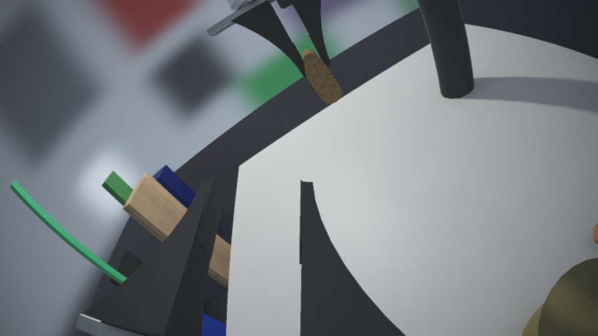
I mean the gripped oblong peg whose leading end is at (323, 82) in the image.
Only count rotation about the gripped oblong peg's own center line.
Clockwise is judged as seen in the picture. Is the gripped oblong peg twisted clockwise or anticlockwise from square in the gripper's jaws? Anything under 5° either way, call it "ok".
anticlockwise
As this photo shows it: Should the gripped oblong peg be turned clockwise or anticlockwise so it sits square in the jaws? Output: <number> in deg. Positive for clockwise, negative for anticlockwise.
+6
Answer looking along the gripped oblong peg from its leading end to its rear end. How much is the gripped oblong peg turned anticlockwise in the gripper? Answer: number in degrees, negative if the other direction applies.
+6
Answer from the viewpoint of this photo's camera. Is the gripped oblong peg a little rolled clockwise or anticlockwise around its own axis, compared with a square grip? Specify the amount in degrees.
anticlockwise, 6°
